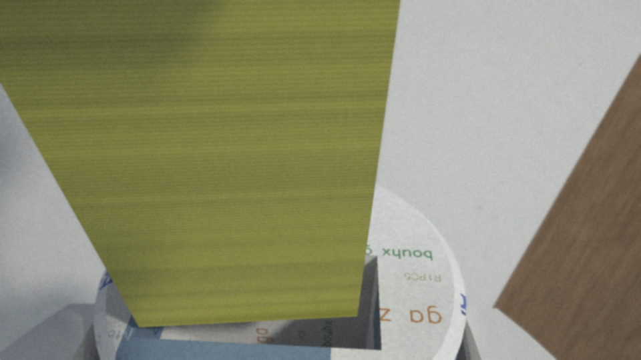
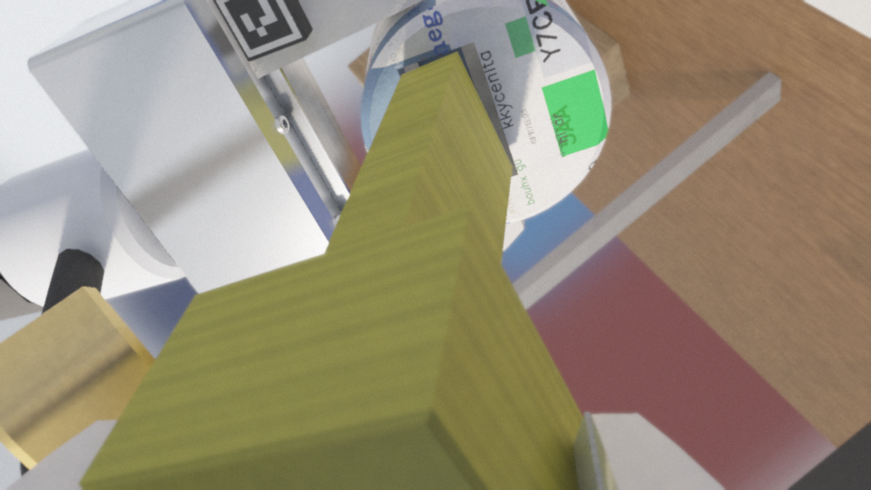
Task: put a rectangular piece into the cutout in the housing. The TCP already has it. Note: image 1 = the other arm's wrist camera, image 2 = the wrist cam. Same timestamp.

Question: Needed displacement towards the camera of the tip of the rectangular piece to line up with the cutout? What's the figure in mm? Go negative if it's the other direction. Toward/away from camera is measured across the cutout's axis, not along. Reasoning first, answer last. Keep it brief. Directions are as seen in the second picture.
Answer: The second picture: leading end at [458, 122], cutout at [460, 124]
The first picture: leading end at [250, 279], cutout at [265, 293]
Let g be the gap along the axis, d the offset away from the second picture's camera, and s the offset to the right in the second picture
s ≈ -0.4 mm
In the second picture it looks -0.6 mm out along the axis: 0.42 g + 0.91 d = -0.6
In the first picture it looks 2.5 mm out along the axis: 0.63 g - 0.3 d + 0.71 s = 2.5
Solving: g = 3.4 mm, d = -2.2 mm
Answer: -2.2

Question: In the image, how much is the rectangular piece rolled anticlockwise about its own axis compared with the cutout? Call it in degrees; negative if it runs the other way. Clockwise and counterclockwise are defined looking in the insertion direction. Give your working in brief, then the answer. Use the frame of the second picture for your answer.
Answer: Across its leading end, its midline runs from [432, 132] to [486, 112]
Matched to the cutout, that would run from [430, 129] to [487, 114]
So it's rolled about 6° anticlockwise
Answer: 6

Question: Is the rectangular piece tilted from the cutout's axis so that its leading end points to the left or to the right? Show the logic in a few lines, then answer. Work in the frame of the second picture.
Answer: Leading end at [458, 122]
50 mm back along its center line: [428, 241]
If it were straight, that would be at [472, 230]
The difference has a component of 44.9 px to the left
At about 5.14 px/mm, that's 44.9 / 5.14 = 8.7 mm
Its rear end leans asin(8.7 / 50) = 10° that way, so its leading end points to the right
Answer: right

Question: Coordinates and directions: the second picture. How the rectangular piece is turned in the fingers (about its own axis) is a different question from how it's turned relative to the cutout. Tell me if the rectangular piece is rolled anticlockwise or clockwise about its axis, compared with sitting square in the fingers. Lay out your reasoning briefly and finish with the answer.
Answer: Across its leading end, its midline runs from [432, 132] to [486, 112]
Square in the fingers, that would run from [429, 119] to [488, 124]
So it's rolled about 27° anticlockwise
Answer: anticlockwise

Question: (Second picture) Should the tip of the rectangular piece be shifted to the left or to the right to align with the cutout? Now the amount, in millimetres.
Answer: 0.4 mm right

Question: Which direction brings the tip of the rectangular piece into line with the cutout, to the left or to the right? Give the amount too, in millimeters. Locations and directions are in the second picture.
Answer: 0.4 mm right

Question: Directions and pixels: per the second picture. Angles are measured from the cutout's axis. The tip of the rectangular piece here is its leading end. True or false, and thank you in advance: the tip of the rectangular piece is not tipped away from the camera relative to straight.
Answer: True

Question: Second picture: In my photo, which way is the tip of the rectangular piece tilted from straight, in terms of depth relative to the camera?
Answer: Toward the camera

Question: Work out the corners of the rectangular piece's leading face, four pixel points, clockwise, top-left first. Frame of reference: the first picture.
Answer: [154, 245], [348, 237], [357, 316], [139, 327]

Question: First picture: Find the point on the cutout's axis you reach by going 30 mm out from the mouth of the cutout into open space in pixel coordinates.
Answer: [254, 147]

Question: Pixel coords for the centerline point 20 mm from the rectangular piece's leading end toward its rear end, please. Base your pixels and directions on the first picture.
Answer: [237, 203]

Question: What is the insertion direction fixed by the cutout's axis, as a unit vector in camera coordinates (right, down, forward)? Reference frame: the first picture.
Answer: [-0.03, 0.78, 0.63]

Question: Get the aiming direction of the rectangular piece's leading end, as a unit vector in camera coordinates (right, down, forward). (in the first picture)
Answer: [-0.02, 0.66, 0.76]

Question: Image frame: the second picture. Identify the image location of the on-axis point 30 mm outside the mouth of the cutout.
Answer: [467, 181]

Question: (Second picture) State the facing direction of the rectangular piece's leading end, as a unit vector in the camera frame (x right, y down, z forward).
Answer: [0.14, -0.61, 0.78]

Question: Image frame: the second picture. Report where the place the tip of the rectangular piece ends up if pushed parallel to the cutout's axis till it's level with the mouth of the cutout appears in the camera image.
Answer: [458, 116]

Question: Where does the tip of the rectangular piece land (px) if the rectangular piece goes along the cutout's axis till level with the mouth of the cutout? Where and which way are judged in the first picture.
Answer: [252, 292]
